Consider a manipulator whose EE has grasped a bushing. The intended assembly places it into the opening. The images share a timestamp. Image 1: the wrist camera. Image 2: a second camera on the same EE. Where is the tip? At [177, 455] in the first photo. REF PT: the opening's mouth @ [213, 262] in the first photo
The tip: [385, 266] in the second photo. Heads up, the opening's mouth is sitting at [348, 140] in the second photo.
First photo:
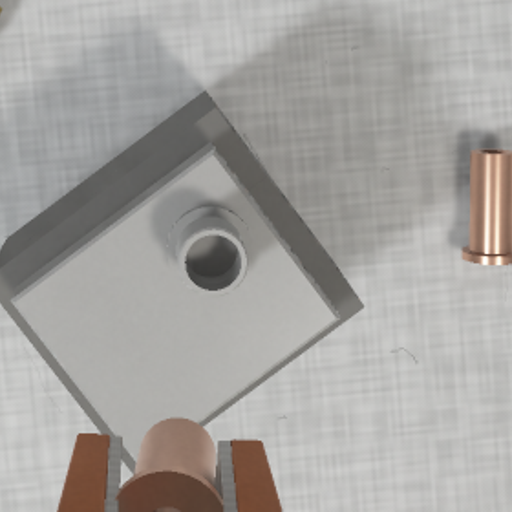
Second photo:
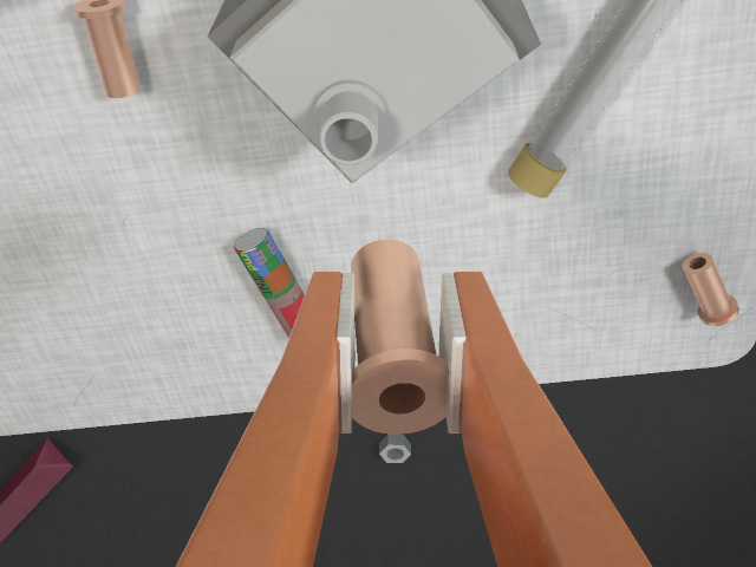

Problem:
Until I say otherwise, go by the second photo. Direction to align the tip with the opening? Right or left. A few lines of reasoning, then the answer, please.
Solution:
Tip at [385, 266], opening at [348, 140]
Gap along the axis ≈ 68.3 mm
Pushed straight in, it lands at [383, 89]
Its miss has a component of 33.2 px right
Scale that way ≈ 4.24 px/mm
Offset = 33.2 / 4.24 = 7.8 mm
=> Left
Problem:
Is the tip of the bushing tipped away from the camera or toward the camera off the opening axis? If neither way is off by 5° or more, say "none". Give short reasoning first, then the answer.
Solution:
If it were straight, the bushing would be seen about 37° from end-on
It's seen about 40° from end-on
Its back end leans 40 - 37 = 3° away from the camera, so its tip points toward the camera
=> none
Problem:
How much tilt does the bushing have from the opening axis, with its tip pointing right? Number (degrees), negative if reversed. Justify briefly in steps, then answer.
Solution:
Tip at [385, 266]
20 mm back along its center line: [396, 356]
If it were straight, that would be at [386, 351]
The difference has a component of 10.8 px right
At about 7.07 px/mm, that's 10.8 / 7.07 = 1.5 mm
Its back end leans asin(1.5 / 20) = 4° that way, so its tip points left
=> -4
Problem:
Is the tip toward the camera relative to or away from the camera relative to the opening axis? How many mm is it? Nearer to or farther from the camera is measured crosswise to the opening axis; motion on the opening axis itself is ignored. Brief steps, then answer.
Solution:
The second photo: tip at [385, 266], opening at [348, 140]
The first photo: tip at [177, 455], opening at [213, 262]
Let g be the gap along the axis, d the offset away from the second photo's camera, and s the offset to the right in the second photo
s ≈ 7.8 mm
In the second photo it looks 19.6 mm out along the axis: 0.46 g + 0.89 d - 0.04 s = 19.6
In the first photo it looks 25.6 mm out along the axis: 0.23 g - 0.92 d - 0.31 s = 25.6
Solving: g = 68.9 mm, d = -13.2 mm
=> Toward, 13.2 mm
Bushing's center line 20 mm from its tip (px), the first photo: [170, 508]
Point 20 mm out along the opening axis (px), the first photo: [219, 287]
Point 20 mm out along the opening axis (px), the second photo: [345, 182]
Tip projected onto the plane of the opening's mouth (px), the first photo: [168, 324]
